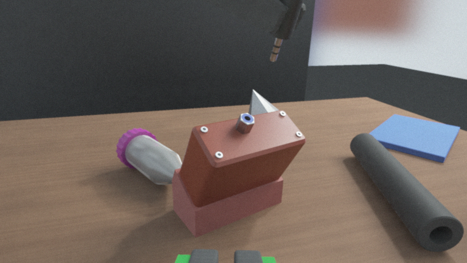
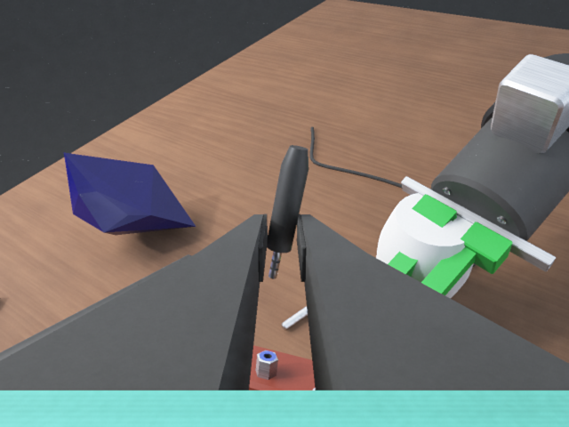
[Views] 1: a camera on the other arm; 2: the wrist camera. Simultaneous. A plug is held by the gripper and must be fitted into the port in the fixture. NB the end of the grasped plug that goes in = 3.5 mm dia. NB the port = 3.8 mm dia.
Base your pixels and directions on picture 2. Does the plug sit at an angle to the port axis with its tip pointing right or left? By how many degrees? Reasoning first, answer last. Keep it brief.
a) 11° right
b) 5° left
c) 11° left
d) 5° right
Tip at (272, 277)
50 mm back along its center line: (296, 158)
If it were straight, that would be at (285, 154)
The difference has a component of 11.7 px right
At about 2.71 px/mm, that's 11.7 / 2.71 = 4.3 mm
Its tail end leans asin(4.3 / 50) = 5° that way, so its tip points left
Final answer: b
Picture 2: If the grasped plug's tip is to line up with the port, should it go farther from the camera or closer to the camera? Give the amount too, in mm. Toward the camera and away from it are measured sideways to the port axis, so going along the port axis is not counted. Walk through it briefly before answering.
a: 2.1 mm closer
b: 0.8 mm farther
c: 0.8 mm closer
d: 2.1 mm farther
Picture 2: tip at (272, 277), port at (267, 356)
Picture 1: tip at (272, 60), port at (247, 118)
Let g be the gap along the axis, d the offset away from picture 2's camera, and s the offset to the right in picture 2
s ≈ -1.5 mm
In picture 2 it looks 30.3 mm out along the axis: 0.82 g + 0.57 d = 30.3
In picture 1 it looks -1.2 mm across the axis (right is positive): 0.89 d - 0.46 s = -1.2
Solving: g = 38.4 mm, d = -2.1 mm
Final answer: d
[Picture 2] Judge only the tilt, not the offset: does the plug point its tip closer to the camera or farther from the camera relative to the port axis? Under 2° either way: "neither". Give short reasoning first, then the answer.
If it were straight, the plug would be seen about 66° from end-on
It's seen about 61° from end-on
Its tail end leans 66 - 61 = 5° closer to the camera, so its tip points farther from the camera
Final answer: farther
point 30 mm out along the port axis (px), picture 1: (267, 76)
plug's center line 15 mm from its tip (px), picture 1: (281, 31)
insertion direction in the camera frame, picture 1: [-0.30, 0.66, 0.69]
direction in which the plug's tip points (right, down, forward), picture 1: [-0.17, 0.69, 0.71]
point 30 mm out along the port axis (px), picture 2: (274, 294)
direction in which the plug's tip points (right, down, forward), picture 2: [-0.18, 0.91, 0.36]
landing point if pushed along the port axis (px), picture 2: (264, 358)
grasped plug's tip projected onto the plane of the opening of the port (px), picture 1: (246, 115)
